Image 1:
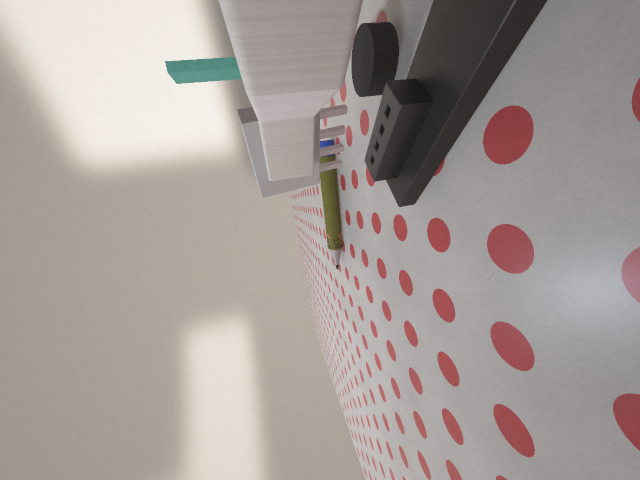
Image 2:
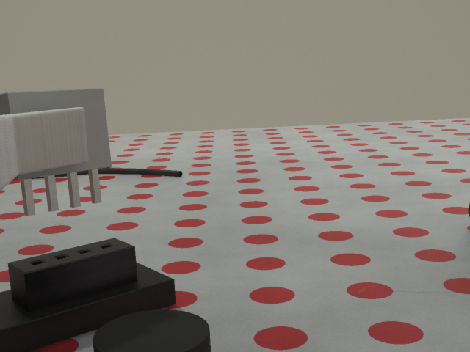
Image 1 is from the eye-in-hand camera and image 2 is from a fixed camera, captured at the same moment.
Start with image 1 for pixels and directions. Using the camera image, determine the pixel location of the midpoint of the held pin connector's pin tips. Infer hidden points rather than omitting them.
(343, 138)

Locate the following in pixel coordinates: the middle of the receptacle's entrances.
(378, 138)

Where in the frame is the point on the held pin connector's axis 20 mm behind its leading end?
(296, 149)

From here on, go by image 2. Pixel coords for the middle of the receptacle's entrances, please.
(73, 253)

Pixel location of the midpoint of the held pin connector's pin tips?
(64, 208)

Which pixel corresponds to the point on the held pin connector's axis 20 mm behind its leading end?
(57, 147)

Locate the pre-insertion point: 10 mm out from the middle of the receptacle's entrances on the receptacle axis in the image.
(70, 224)

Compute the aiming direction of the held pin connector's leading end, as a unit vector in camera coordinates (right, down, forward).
[0.09, 0.99, 0.09]

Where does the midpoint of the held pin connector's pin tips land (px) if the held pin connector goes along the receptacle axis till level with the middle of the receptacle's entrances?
(69, 255)

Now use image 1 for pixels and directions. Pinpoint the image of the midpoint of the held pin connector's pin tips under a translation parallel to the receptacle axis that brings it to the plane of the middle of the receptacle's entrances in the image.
(379, 134)

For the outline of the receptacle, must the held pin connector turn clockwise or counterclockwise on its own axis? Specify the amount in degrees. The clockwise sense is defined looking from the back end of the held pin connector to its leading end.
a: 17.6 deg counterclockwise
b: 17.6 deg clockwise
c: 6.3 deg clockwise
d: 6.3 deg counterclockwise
c

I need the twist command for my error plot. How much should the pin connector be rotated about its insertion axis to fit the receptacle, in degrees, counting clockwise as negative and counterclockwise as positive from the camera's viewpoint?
-6.3°

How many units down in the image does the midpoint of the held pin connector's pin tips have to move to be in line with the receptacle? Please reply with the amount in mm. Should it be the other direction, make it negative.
1

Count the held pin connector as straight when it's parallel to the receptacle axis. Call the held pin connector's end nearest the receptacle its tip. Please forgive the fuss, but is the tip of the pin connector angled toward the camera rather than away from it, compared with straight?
No

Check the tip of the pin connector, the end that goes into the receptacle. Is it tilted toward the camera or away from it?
Away from it

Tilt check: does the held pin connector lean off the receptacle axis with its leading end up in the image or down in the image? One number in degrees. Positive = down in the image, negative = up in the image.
-4.8

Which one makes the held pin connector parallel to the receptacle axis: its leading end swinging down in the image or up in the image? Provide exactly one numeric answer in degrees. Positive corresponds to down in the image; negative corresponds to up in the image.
4.8

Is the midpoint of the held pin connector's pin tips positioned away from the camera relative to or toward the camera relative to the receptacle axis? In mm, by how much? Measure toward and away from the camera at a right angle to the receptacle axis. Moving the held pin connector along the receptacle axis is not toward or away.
1 mm toward

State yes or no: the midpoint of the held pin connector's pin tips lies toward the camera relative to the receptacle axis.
yes

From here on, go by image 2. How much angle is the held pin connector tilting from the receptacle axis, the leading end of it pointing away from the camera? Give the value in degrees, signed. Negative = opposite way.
-5.9
